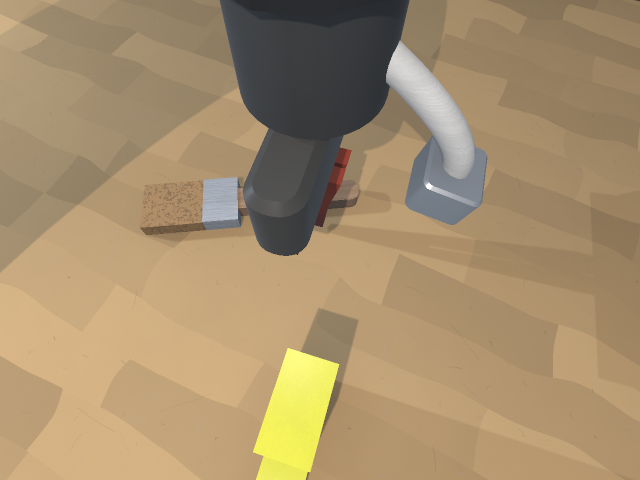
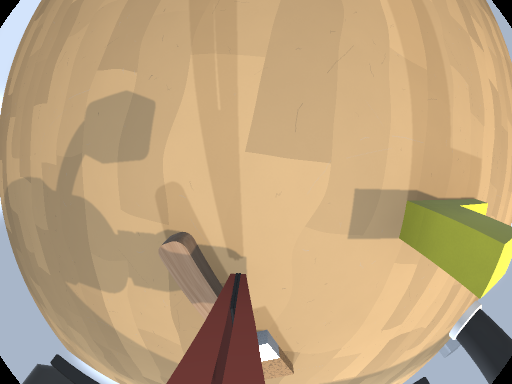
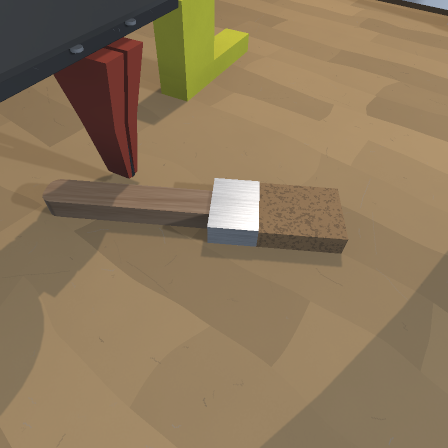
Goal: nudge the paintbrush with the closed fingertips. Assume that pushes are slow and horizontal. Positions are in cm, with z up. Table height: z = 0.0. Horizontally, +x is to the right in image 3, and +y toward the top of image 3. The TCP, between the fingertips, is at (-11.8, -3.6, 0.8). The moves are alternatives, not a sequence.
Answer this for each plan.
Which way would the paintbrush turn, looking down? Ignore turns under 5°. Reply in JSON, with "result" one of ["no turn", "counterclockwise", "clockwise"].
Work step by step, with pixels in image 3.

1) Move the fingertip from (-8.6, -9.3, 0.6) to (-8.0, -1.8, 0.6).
Center of mass: (213, 209)
Path: (165, 250) to (188, 157)
Looking along the push, its line passes 2.1 cm left of the center of mass.
Pushing on the left turns it clockwise.
Answer: {"result": "clockwise"}

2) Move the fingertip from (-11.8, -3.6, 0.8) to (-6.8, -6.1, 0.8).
Center of mass: (213, 209)
Path: (123, 172) to (203, 202)
The line of the push goes through the center of mass.
The fingertip meets that side 68° from head-on, so it slides along it, and the force ends up right of the center of mass.
That turns it counterclockwise.
Answer: {"result": "counterclockwise"}

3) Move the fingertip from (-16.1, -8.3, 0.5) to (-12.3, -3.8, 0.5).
Center of mass: (213, 209)
Path: (23, 234) to (115, 177)
Looking along the push, its line passes 6.3 cm left of the center of mass.
Pushing on the left turns it clockwise.
Answer: {"result": "clockwise"}

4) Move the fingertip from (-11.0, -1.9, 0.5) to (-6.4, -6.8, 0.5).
Center of mass: (213, 209)
Path: (141, 158) to (212, 215)
Looking along the push, its line passes 0.3 cm right of the center of mass.
The fingertip meets that side 49° from head-on, so it slides along it, and the force ends up right of the center of mass.
That turns it counterclockwise.
Answer: {"result": "counterclockwise"}

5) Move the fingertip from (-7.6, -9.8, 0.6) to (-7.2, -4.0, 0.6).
Center of mass: (213, 209)
Path: (184, 259) to (199, 180)
Looking along the push, its line passes 1.1 cm left of the center of mass.
Pushing on the left turns it clockwise.
Answer: {"result": "clockwise"}

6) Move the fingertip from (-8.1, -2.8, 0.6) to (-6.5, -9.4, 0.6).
Center of mass: (213, 209)
Path: (186, 167) to (207, 252)
Looking along the push, its line passes 0.9 cm right of the center of mass.
Pushing on the right turns it counterclockwise.
Answer: {"result": "counterclockwise"}
